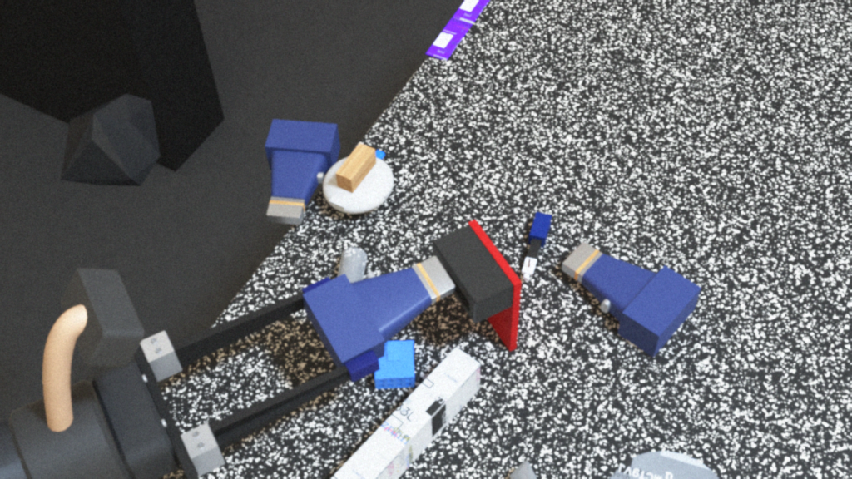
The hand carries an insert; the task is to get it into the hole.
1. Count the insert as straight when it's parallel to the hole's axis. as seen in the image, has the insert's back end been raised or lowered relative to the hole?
it's been lowered.
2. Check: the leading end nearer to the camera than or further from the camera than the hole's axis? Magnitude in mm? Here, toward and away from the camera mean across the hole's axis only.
Can't tell exactly from this view: somewhere between 5 mm nearer and 6 mm further. I'd look again from closer, or from another side.
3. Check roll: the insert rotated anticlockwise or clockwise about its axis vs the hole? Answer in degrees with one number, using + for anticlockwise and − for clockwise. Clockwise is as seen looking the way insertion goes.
-11
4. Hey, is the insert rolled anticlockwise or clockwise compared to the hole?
clockwise
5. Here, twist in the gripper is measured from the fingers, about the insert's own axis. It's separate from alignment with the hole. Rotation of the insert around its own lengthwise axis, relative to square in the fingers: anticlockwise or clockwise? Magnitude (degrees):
11° clockwise
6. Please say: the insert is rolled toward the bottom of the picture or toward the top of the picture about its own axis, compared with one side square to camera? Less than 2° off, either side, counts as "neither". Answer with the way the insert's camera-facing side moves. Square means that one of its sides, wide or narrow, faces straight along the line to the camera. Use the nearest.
up
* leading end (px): (445, 273)
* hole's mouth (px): (458, 291)
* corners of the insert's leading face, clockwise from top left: (435, 255), (455, 286), (454, 291), (435, 261)
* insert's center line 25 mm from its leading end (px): (411, 290)
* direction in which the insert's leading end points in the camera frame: [0.86, -0.43, 0.27]
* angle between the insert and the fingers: 2°
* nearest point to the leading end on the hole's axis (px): (454, 293)
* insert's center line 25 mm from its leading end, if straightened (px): (411, 289)
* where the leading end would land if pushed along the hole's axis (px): (448, 271)
